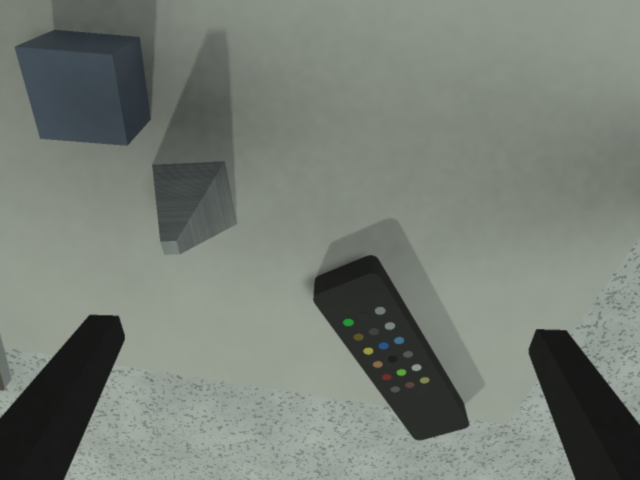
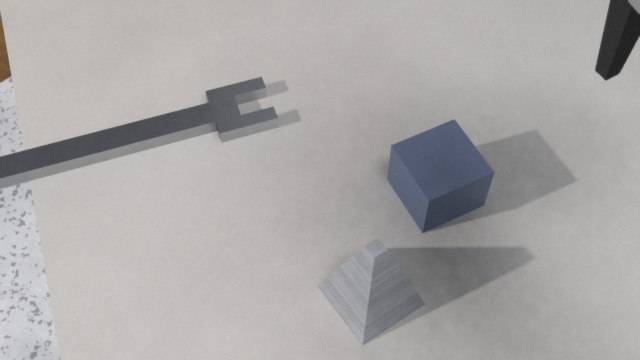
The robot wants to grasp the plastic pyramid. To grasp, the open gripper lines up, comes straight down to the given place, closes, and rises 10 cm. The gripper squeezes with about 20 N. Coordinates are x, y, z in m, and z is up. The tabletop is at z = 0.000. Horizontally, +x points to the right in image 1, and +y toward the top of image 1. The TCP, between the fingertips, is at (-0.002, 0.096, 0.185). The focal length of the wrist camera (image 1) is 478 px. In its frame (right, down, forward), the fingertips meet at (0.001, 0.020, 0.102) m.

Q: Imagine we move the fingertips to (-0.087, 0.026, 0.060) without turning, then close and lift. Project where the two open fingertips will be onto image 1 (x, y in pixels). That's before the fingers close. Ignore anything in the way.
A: (82, 245) and (250, 250)

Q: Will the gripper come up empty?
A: Yes.
